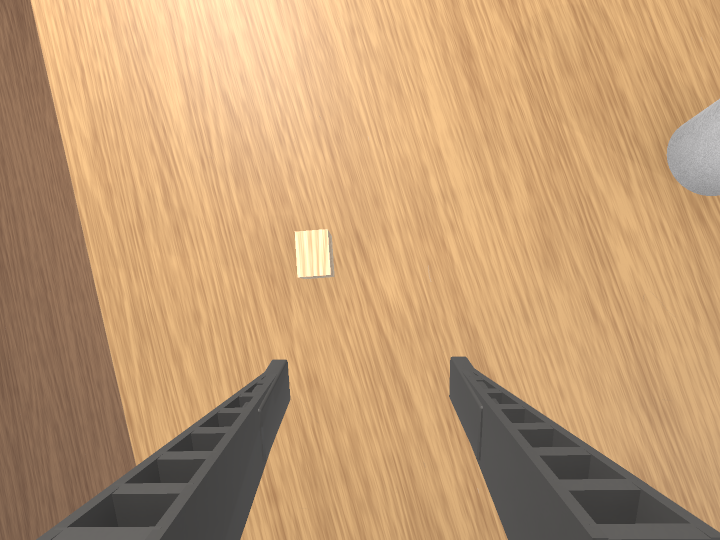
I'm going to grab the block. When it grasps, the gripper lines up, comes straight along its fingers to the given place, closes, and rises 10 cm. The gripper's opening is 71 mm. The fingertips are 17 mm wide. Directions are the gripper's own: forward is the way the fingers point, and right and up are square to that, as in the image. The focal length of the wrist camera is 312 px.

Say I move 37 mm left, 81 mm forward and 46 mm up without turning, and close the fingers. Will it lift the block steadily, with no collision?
No
